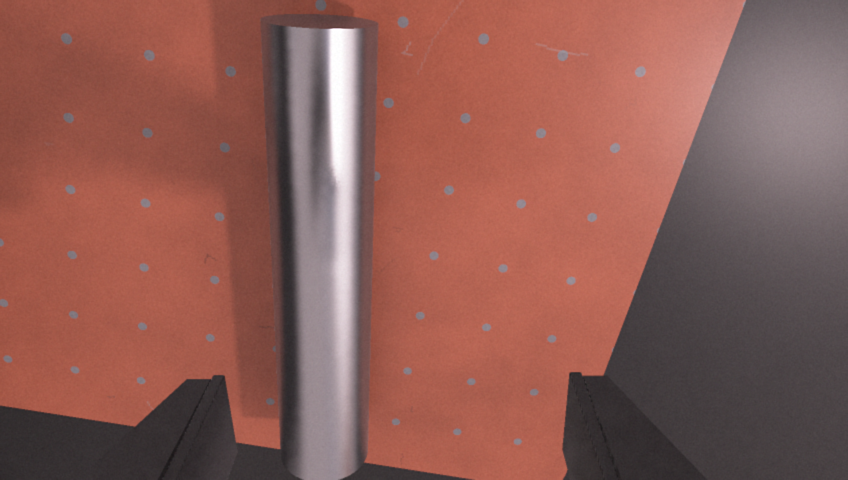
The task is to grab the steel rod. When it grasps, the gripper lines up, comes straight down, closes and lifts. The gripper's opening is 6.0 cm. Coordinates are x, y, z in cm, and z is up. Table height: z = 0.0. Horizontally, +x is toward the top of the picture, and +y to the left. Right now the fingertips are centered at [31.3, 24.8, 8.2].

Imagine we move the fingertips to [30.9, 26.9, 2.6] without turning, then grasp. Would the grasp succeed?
No.
